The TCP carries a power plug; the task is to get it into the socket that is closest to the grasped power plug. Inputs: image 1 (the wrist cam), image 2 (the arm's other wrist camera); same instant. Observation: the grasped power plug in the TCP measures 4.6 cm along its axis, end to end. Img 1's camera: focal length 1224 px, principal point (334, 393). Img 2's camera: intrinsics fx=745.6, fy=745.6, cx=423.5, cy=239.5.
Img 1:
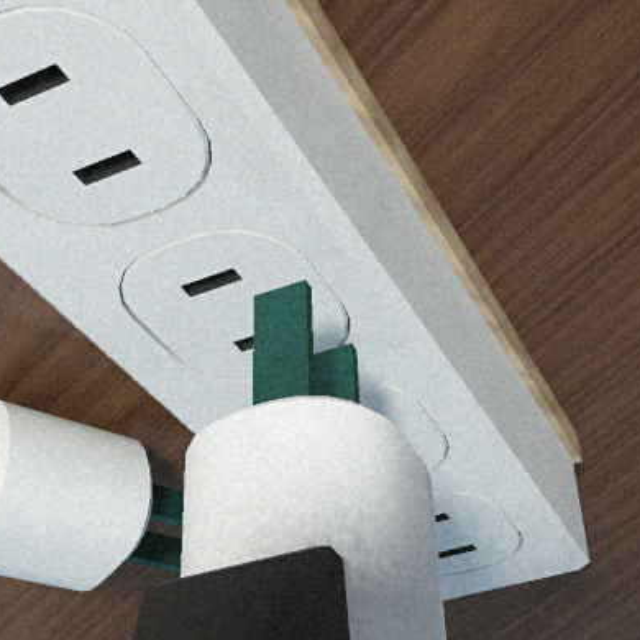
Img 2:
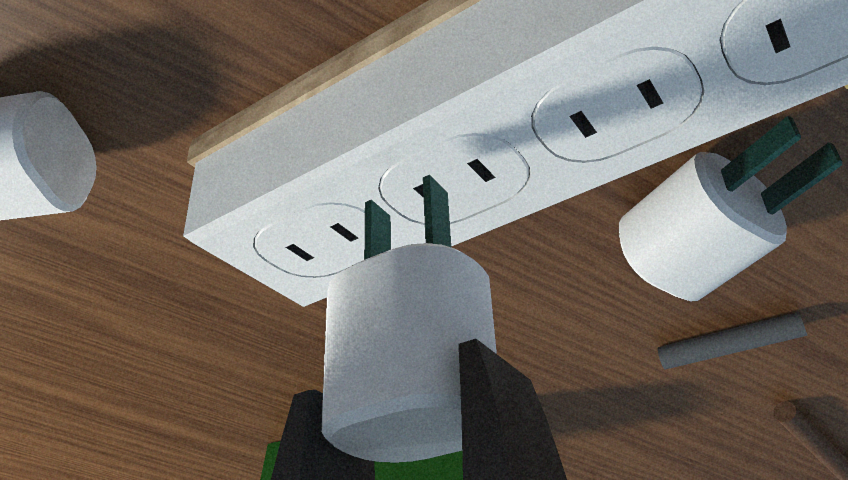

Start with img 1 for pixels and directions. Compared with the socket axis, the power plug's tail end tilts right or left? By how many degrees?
0°
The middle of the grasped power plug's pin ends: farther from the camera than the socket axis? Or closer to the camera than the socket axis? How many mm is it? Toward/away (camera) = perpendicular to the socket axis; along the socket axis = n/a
closer, 8.8 mm
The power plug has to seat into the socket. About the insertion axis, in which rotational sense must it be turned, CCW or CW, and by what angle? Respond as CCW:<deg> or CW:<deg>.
CCW:2
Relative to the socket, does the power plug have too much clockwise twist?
Yes.
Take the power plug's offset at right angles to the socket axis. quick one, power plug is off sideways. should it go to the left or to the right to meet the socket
to the left
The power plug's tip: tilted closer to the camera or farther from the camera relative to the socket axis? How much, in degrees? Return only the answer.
farther, 1°
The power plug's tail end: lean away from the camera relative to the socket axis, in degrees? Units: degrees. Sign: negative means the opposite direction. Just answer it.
-1
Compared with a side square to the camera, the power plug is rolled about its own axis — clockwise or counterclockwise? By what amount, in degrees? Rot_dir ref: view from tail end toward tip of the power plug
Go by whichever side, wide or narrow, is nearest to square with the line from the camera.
counterclockwise, 24°
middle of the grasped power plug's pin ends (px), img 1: (306, 321)
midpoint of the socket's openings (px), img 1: (237, 311)
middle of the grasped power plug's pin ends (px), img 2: (406, 195)
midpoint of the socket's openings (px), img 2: (454, 183)
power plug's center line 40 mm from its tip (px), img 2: (411, 400)
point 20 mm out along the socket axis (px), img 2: (461, 267)
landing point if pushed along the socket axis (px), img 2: (404, 161)
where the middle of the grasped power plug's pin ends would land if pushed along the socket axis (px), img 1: (304, 264)
